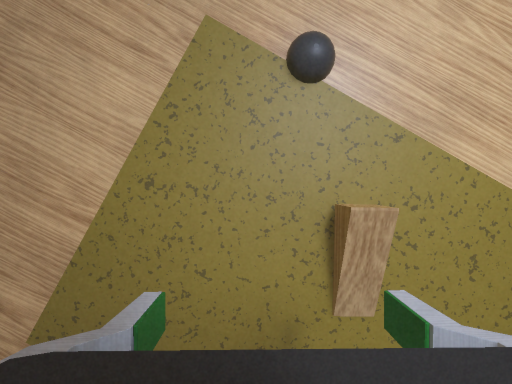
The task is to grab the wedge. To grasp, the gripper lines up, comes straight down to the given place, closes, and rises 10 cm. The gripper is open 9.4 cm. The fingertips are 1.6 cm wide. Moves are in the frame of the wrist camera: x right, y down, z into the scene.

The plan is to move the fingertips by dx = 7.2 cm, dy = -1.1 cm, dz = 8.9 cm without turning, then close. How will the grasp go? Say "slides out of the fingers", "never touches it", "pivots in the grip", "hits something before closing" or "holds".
holds

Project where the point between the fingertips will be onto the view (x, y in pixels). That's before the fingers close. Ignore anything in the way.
(358, 242)

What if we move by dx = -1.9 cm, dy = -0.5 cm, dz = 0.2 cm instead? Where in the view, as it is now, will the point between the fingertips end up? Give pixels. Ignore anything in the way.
(232, 297)

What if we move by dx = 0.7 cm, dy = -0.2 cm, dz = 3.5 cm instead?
(282, 278)
